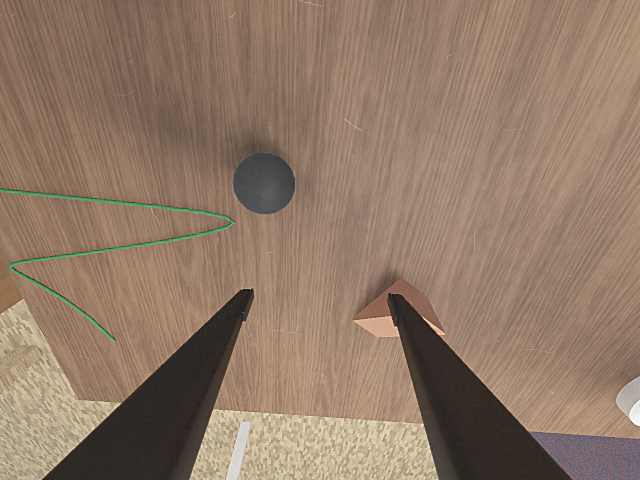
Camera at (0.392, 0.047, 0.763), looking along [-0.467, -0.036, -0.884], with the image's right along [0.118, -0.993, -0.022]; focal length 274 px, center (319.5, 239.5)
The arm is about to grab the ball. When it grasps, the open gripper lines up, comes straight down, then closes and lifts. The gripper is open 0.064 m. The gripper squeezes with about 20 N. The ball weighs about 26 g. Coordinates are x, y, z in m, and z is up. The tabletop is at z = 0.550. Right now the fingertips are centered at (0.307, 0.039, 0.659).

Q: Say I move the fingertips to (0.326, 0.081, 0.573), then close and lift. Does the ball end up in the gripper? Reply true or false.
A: true

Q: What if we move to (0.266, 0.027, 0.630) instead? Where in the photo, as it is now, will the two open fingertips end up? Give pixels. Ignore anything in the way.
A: (283, 316) and (382, 319)

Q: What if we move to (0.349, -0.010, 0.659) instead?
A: (373, 227) and (527, 232)
